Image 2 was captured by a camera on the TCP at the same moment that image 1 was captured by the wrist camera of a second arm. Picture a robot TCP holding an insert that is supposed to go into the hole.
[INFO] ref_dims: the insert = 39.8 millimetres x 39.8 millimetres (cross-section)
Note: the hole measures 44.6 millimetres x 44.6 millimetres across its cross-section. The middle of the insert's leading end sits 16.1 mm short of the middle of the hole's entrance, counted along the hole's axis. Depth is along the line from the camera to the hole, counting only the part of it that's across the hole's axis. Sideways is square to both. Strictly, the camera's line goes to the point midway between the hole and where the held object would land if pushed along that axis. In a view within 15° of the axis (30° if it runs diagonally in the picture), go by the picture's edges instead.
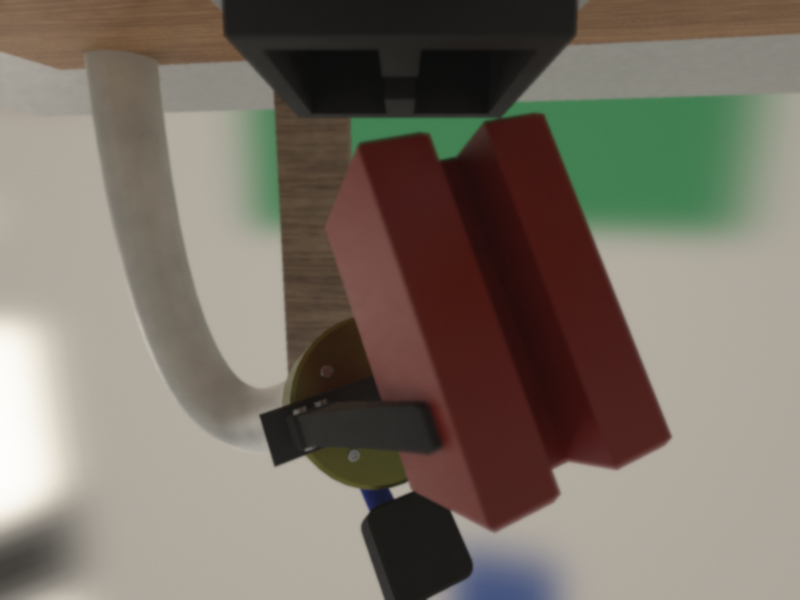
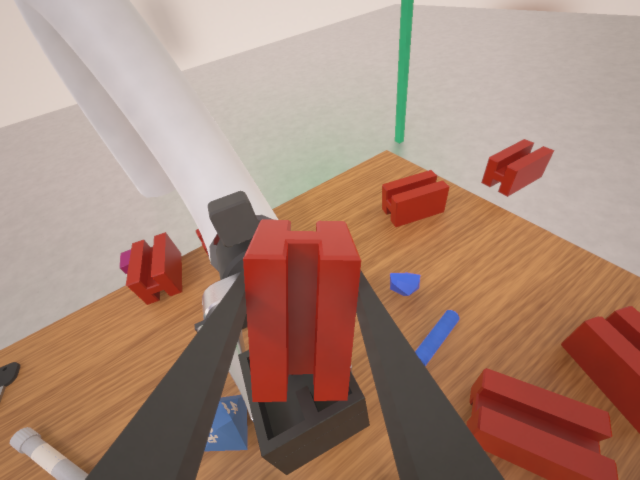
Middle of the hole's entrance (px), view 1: (400, 88)
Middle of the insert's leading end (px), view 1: (420, 171)
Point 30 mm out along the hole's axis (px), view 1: (400, 235)
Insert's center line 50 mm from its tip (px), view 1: (497, 386)
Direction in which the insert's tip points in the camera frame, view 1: [-0.32, -0.94, 0.11]
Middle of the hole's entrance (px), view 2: (295, 374)
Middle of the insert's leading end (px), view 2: (301, 366)
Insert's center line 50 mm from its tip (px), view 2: (302, 275)
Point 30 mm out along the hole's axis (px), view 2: (281, 347)
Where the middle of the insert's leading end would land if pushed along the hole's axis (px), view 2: (307, 379)
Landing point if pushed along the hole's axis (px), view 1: (421, 96)
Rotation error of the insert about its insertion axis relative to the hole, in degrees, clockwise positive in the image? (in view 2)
+20
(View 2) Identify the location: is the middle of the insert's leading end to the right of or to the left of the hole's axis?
Right
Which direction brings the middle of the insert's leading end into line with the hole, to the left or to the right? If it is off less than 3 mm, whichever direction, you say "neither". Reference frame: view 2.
Left
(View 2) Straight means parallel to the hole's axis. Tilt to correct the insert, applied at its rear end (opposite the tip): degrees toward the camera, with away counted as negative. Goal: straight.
13°
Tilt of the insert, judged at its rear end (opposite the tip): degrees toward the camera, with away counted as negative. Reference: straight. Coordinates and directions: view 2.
-13°
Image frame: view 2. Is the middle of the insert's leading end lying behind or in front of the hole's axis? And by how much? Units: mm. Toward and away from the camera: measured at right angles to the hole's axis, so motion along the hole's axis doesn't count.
In front, 6 mm
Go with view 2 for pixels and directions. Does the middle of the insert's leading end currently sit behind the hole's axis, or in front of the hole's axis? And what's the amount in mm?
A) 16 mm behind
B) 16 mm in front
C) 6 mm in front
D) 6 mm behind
C
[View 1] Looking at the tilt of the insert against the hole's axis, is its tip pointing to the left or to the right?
Left
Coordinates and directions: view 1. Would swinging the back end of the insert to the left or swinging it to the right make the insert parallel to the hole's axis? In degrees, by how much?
Left, 19°
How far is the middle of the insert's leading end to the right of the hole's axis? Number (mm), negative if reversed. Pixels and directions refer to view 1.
+4
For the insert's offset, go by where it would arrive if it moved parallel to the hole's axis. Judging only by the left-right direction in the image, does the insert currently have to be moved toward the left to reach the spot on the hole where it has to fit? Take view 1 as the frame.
Yes
